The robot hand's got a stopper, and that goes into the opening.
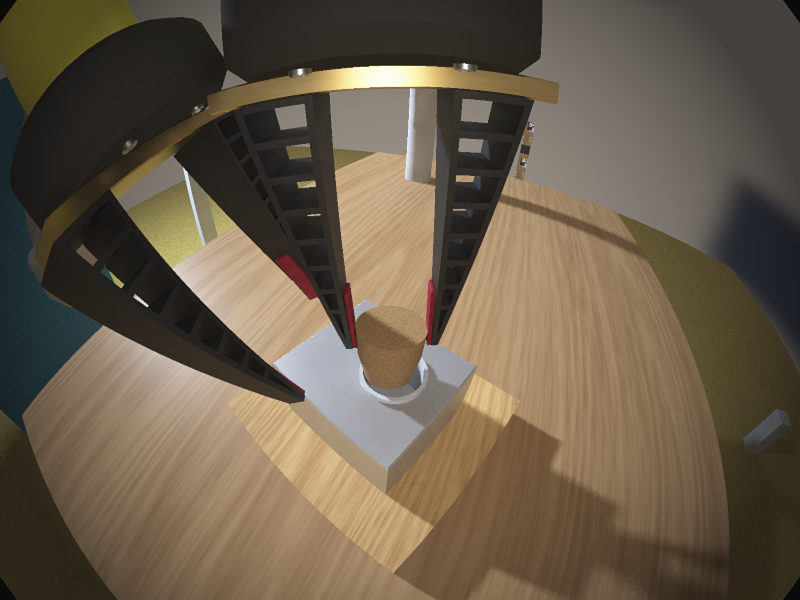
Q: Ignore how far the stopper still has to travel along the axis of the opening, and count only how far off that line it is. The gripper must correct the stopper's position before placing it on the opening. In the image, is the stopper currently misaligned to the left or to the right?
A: To the left

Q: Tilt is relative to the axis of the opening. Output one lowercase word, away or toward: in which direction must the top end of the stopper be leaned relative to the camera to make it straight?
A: toward

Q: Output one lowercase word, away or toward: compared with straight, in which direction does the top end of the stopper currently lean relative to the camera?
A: away

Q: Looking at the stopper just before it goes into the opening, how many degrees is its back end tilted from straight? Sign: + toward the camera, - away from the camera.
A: -8.2°

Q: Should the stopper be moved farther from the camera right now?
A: Yes

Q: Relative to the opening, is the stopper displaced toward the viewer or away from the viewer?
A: Toward the viewer
